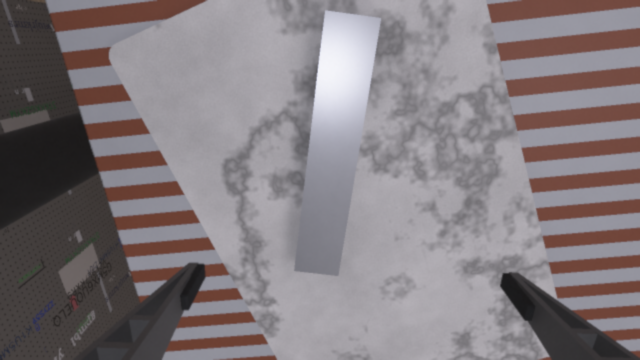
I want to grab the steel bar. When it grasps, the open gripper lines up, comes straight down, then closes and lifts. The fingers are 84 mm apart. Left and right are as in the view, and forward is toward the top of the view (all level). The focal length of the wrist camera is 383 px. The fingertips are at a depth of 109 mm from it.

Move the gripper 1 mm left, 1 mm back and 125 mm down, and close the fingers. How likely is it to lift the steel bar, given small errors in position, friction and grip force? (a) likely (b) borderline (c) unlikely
b

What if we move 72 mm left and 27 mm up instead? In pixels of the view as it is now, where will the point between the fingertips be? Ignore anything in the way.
(35, 340)

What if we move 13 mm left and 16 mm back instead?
(308, 321)

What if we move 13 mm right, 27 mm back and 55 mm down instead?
(372, 257)

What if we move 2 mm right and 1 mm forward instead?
(360, 270)
